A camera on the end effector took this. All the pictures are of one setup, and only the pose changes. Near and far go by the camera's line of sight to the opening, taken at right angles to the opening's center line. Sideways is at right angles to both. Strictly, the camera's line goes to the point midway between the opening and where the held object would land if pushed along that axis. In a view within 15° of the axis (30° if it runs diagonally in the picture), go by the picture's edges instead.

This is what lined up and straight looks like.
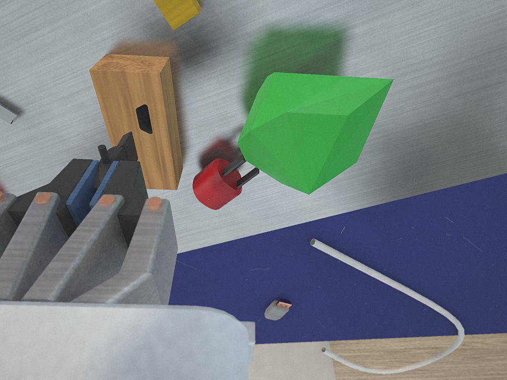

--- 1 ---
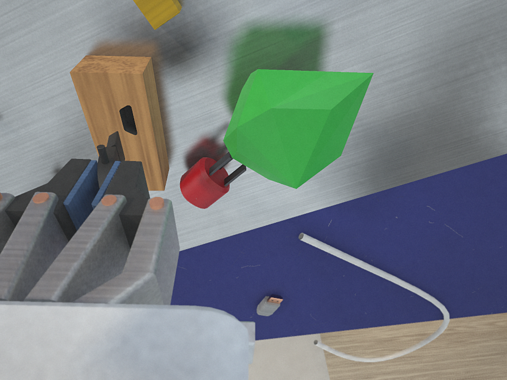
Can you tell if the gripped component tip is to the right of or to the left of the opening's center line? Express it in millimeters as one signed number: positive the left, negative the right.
0
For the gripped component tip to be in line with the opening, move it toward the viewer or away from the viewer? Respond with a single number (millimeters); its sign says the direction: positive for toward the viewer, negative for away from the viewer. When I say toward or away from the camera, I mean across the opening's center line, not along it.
0

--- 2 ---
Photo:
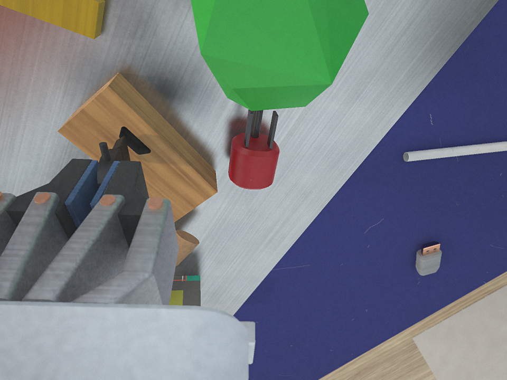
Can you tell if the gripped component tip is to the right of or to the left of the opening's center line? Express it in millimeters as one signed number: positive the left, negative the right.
3
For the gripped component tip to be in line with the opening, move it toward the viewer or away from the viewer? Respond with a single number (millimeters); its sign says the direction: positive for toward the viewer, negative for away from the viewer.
4

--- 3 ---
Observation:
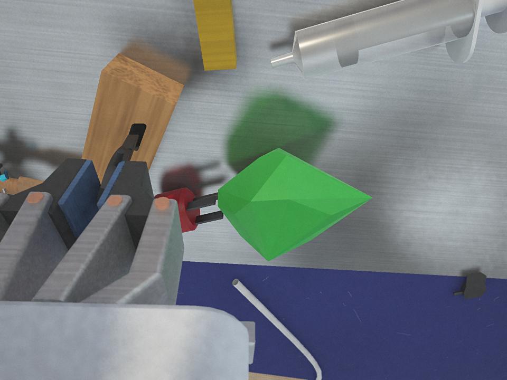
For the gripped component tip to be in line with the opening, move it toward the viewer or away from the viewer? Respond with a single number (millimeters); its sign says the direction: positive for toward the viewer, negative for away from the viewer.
-1

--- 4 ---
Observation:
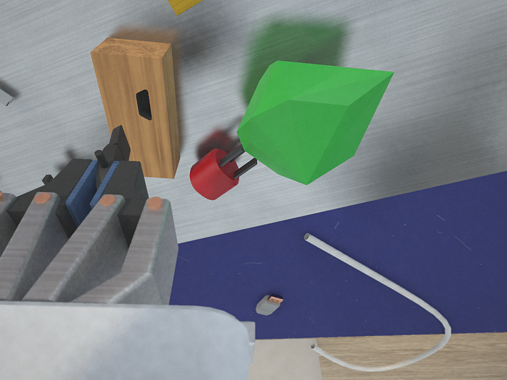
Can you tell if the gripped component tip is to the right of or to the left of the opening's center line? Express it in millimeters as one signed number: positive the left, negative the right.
1
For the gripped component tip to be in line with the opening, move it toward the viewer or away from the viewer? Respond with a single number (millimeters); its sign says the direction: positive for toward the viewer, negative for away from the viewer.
3
